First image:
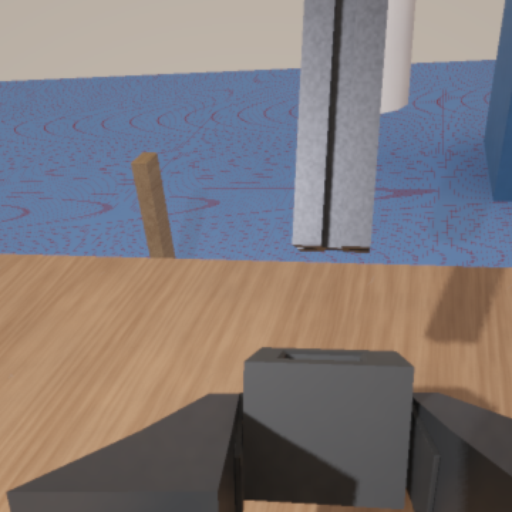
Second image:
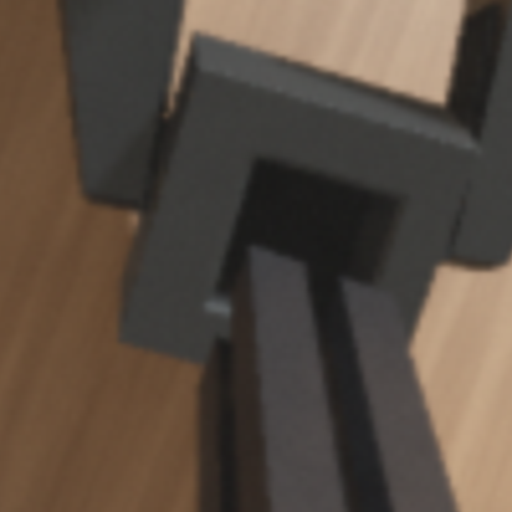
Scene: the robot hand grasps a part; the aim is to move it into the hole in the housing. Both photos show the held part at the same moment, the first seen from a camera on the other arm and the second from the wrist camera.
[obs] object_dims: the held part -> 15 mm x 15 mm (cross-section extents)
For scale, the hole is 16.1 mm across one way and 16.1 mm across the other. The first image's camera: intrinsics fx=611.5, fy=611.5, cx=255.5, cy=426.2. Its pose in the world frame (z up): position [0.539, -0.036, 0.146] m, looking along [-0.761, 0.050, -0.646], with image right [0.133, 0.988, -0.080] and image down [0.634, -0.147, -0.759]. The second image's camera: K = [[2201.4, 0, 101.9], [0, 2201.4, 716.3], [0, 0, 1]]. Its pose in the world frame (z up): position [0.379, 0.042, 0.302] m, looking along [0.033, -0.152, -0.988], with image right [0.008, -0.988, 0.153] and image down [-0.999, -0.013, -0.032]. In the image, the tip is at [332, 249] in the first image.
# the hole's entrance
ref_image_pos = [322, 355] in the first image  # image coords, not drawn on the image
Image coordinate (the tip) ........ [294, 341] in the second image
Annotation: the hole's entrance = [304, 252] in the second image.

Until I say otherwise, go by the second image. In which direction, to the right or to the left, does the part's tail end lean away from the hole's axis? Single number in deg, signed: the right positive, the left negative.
-1
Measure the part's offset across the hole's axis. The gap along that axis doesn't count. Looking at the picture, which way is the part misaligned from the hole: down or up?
Down
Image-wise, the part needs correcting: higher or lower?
Higher
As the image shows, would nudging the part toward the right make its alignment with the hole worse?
No
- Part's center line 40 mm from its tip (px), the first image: [345, 31]
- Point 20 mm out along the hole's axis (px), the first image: [327, 254]
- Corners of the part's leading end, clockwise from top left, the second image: [249, 244], [394, 295], [338, 434], [197, 386]
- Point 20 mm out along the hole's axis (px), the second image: [317, 299]
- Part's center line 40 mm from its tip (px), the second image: [313, 477]
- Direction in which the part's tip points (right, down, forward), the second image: [0.04, -0.43, 0.90]
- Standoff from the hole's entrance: 21.2 mm
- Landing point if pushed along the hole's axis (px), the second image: [282, 288]
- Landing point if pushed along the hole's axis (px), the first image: [328, 353]
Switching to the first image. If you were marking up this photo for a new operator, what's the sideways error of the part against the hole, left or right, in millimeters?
Right, 1.1 mm
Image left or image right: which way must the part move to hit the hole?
Image left
